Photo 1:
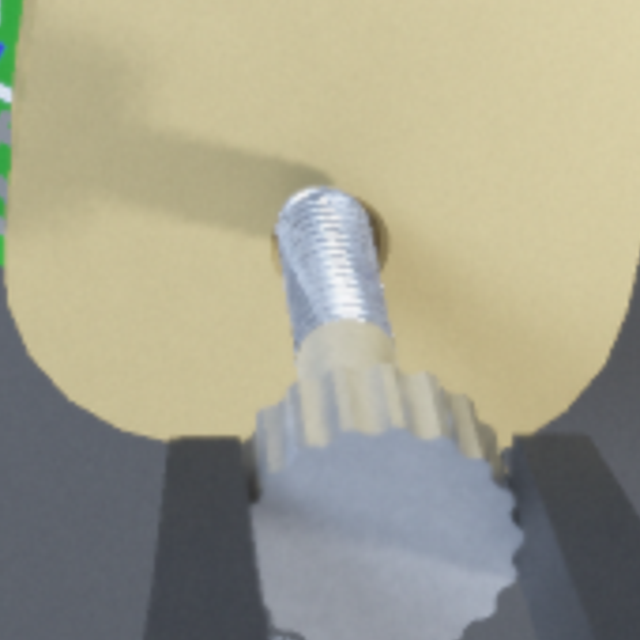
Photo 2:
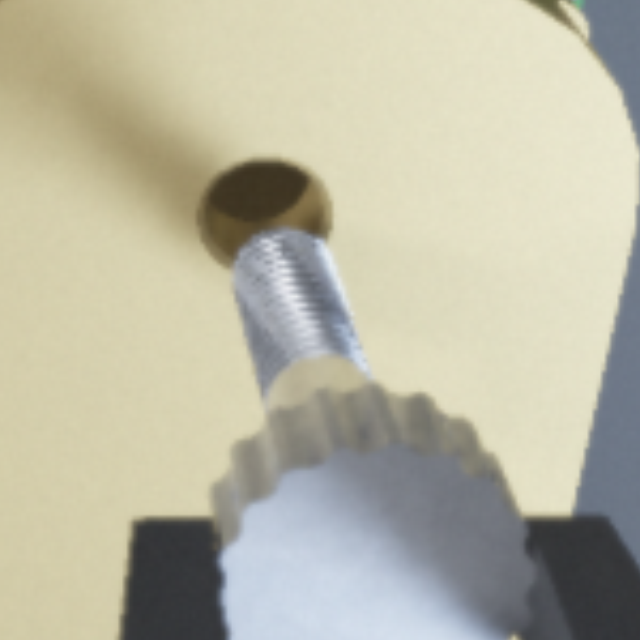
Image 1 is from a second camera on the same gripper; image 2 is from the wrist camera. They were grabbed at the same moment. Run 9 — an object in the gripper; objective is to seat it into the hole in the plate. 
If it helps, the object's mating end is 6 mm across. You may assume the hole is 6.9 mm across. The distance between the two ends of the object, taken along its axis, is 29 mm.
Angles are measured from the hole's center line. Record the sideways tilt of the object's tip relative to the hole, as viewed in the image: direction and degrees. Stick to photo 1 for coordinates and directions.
Right, 2°

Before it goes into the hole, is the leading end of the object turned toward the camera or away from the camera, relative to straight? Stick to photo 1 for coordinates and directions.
toward

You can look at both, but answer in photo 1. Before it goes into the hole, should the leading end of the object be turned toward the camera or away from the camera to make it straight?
away

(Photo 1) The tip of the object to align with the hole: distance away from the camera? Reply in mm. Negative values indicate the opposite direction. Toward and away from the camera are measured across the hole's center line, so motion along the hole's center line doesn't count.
3

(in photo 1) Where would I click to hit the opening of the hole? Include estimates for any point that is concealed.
[330, 246]

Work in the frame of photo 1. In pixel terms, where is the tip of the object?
[322, 224]

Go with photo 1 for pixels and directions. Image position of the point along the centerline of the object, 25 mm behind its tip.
[371, 497]

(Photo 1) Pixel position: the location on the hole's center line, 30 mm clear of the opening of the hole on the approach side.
[409, 567]

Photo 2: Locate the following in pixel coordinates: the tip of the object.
[281, 272]

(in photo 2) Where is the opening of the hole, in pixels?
[265, 217]

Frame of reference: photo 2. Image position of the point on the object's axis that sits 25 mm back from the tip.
[362, 540]

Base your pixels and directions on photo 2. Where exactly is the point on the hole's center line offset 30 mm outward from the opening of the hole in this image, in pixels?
[342, 559]

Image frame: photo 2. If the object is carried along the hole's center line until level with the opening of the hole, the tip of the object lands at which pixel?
[278, 257]

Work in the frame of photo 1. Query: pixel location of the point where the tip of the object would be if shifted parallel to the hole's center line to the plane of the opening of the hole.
[318, 211]
